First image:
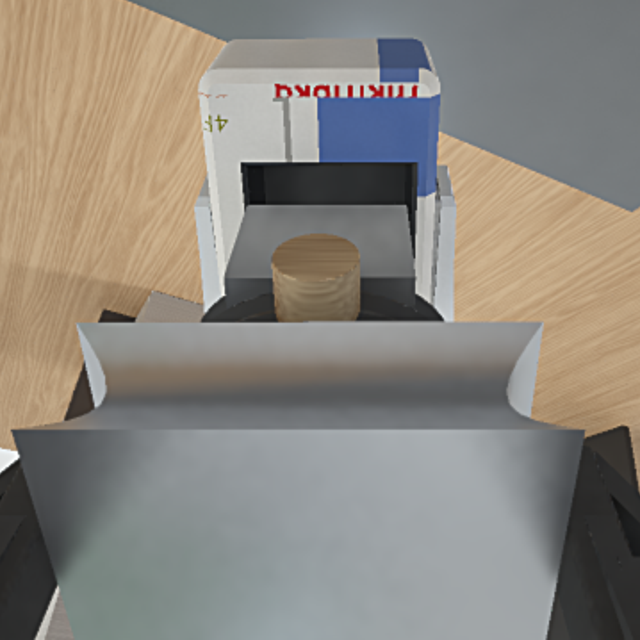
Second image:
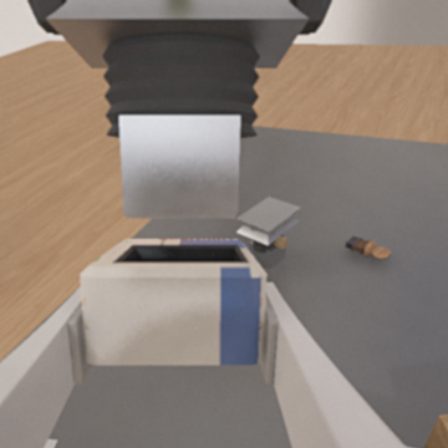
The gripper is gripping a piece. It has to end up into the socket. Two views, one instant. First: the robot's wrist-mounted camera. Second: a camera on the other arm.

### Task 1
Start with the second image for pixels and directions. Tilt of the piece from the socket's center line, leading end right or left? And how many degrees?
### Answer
0 deg
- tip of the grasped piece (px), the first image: (328, 268)
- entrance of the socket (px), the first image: (331, 238)
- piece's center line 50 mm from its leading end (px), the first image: (311, 485)
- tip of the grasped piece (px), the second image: (182, 214)
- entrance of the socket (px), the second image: (183, 252)
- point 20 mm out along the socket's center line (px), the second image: (182, 183)
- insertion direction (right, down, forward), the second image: [0.00, 0.97, 0.25]
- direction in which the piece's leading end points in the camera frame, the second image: [0.00, 0.97, 0.25]
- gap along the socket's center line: 11 mm
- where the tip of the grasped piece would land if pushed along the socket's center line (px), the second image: (183, 252)
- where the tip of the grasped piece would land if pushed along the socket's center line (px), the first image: (331, 238)
